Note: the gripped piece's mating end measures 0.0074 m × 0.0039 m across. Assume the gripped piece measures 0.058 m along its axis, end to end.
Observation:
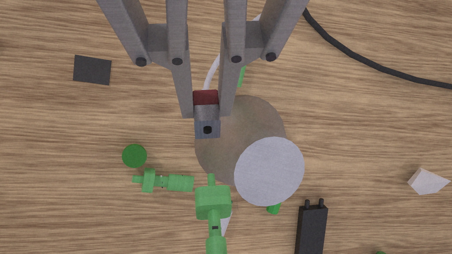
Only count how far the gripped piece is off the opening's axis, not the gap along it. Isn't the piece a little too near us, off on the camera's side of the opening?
No
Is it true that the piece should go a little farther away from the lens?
No
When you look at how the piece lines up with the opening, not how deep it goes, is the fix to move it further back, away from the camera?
No
